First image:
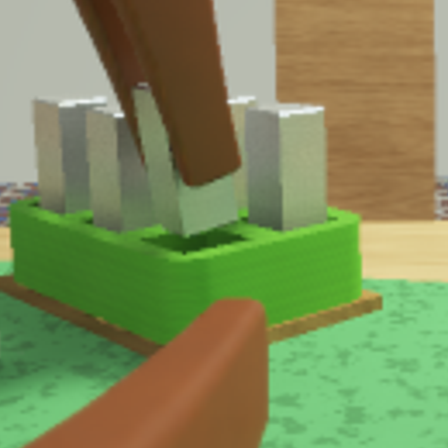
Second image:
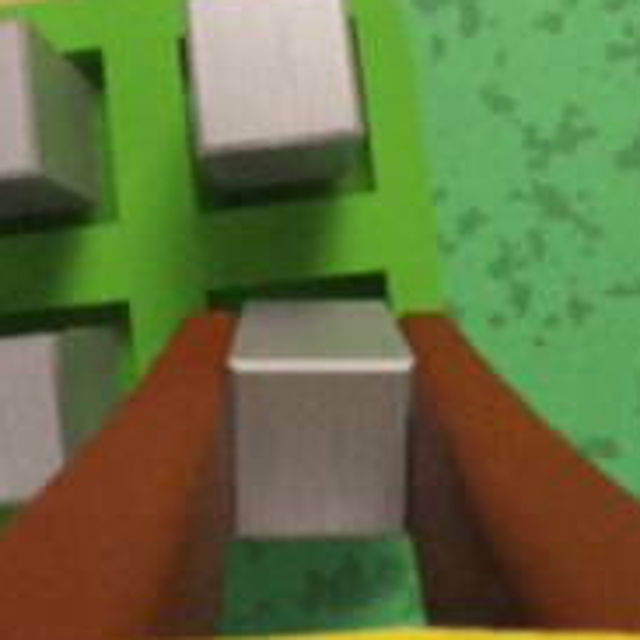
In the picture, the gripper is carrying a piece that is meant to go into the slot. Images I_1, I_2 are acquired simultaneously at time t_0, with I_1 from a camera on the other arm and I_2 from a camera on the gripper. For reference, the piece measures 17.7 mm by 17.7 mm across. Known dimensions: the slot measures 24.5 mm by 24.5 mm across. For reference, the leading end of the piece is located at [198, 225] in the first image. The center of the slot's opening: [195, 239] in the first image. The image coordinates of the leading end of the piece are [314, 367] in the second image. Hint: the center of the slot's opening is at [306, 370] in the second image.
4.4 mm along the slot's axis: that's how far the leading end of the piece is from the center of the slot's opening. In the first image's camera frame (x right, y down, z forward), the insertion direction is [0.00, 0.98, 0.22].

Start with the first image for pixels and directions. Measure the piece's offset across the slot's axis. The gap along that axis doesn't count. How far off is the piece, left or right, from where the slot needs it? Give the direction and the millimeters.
1.0 mm right
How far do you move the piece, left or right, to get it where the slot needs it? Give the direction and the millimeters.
1.0 mm left
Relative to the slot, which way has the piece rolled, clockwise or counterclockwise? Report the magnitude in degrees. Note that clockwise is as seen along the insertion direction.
7° clockwise
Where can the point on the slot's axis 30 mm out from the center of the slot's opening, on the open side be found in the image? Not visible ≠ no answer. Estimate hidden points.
[190, 139]
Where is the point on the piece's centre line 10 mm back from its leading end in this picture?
[192, 193]
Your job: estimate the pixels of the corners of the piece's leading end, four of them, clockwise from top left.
[161, 227], [209, 213], [235, 222], [186, 238]
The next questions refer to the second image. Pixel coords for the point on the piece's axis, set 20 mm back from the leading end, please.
[317, 400]
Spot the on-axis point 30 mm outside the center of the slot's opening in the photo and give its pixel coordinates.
[310, 387]
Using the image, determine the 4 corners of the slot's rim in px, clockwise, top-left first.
[204, 290], [386, 268], [408, 449], [226, 471]
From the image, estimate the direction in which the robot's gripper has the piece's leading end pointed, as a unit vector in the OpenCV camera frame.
[0.00, -0.05, 1.00]
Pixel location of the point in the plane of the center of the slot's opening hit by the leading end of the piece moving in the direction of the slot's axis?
[314, 366]
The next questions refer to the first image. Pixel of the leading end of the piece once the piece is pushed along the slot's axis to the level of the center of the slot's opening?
[198, 239]
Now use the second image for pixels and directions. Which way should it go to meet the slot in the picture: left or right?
Left
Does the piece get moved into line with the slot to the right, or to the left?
left
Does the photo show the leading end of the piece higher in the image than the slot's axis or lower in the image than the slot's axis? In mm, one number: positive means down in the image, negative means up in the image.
-0.6
